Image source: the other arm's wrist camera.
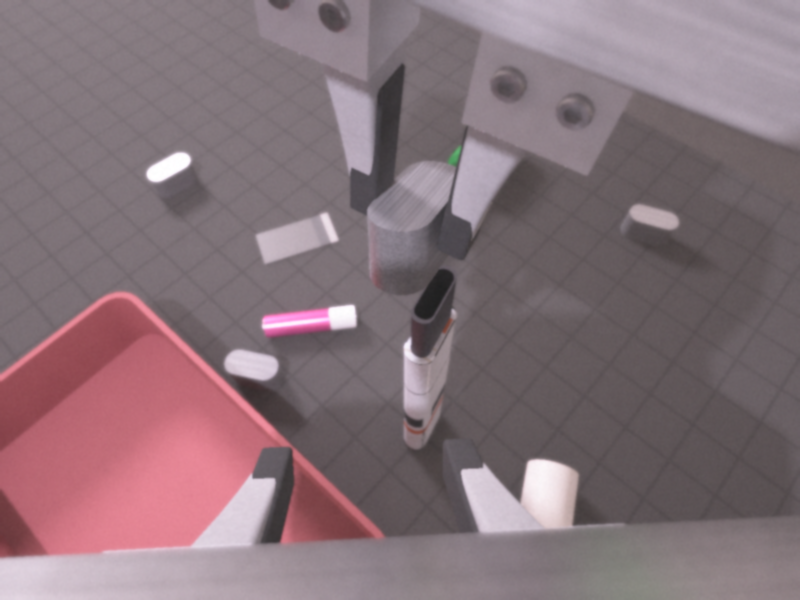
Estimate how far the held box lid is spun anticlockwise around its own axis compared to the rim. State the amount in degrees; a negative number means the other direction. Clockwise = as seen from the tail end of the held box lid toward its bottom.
+1
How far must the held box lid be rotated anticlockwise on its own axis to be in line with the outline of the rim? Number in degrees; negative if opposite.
-1
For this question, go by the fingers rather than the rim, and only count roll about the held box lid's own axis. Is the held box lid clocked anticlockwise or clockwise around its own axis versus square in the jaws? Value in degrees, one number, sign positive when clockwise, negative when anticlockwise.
+1
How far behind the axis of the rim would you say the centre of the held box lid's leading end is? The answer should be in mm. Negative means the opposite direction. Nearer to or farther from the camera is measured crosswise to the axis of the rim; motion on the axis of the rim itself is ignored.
-10
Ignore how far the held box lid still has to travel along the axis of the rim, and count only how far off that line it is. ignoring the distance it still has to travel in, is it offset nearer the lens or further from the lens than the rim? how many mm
nearer the lens, 10 mm
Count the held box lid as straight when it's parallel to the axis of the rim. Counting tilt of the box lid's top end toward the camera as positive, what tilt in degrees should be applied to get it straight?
16°
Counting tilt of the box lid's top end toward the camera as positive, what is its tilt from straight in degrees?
-16°
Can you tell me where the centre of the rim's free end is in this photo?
(434, 293)
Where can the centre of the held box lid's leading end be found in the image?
(415, 256)
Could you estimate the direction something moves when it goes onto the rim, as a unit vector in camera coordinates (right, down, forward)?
[0.02, 0.51, 0.86]
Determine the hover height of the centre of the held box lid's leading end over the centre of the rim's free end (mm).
31
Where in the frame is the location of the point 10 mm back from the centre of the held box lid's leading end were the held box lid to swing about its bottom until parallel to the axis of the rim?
(416, 226)
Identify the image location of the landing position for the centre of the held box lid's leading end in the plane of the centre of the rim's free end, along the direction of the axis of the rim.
(413, 326)
